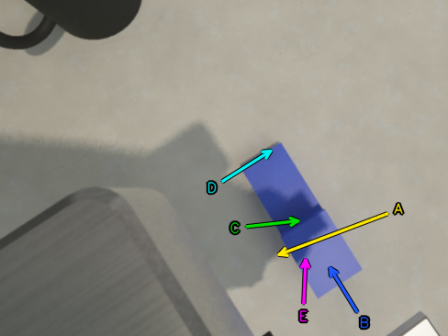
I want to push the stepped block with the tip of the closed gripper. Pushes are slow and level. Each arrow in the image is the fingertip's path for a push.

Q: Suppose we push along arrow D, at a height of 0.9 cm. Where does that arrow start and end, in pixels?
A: From [222, 181] to [270, 150]

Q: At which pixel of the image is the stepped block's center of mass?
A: [305, 227]

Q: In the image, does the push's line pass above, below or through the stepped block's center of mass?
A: Above it

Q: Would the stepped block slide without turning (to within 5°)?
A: No
